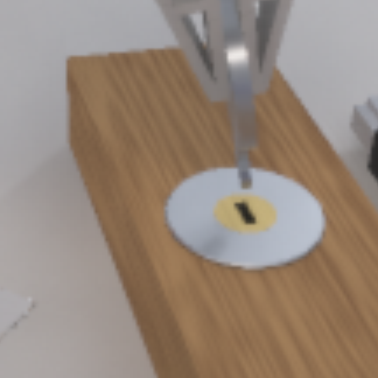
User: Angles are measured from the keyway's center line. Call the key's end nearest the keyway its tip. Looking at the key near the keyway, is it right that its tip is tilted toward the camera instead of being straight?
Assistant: No
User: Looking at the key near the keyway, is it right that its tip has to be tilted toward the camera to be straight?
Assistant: Yes
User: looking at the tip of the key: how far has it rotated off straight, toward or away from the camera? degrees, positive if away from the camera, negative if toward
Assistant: +16.6°
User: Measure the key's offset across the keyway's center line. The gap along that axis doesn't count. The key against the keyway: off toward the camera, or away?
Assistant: away
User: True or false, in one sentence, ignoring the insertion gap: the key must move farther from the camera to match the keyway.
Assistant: False, it must not move farther from the camera.
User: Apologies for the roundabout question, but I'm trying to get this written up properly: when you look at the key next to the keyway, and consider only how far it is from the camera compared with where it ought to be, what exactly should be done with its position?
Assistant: Move it closer to the camera
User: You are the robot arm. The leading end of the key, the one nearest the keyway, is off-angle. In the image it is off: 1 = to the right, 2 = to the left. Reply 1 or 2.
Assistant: 1
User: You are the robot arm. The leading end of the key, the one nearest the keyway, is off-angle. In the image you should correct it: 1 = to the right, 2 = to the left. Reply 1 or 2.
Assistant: 2
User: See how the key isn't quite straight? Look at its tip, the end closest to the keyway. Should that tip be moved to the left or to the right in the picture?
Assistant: Left
